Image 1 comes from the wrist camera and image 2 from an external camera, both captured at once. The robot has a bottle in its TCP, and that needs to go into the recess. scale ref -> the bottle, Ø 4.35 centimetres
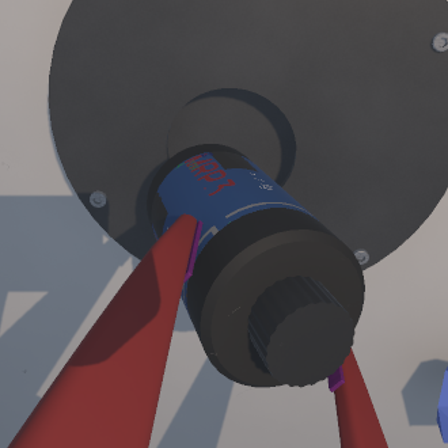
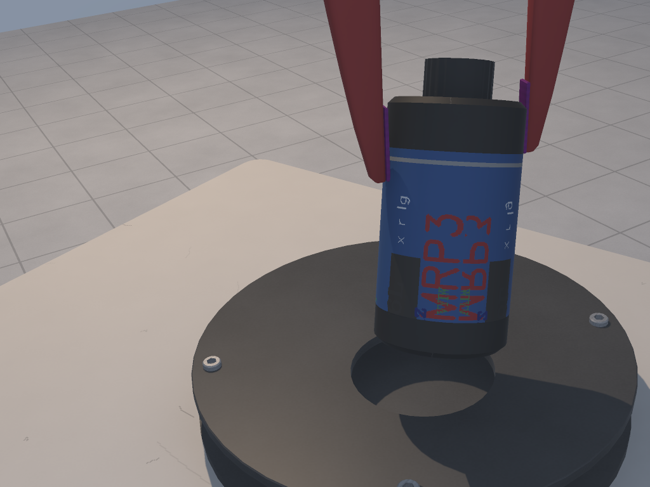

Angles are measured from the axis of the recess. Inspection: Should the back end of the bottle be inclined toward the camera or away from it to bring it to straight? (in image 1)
The back end should be inclined 9° away from the camera.
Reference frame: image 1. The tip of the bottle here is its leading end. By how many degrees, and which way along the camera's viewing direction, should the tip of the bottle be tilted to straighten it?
9° toward the camera
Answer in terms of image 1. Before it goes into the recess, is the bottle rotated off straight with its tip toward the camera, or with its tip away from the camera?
It's rotated with its tip away from the camera.
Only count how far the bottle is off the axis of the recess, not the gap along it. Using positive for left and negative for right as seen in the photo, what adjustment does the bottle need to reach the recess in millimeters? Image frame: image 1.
-6 mm
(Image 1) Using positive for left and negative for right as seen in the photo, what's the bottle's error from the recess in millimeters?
+6 mm
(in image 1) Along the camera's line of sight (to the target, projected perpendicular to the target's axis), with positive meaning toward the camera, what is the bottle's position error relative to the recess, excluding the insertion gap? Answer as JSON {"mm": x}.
{"mm": -12}
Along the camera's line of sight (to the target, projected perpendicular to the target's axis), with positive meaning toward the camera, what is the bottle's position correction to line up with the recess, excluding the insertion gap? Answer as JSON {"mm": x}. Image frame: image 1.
{"mm": 12}
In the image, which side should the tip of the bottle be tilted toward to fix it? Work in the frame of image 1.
Right
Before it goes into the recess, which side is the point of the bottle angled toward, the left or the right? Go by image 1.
It's angled toward the left.
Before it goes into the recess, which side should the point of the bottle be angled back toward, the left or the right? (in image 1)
It should be angled back toward the right.
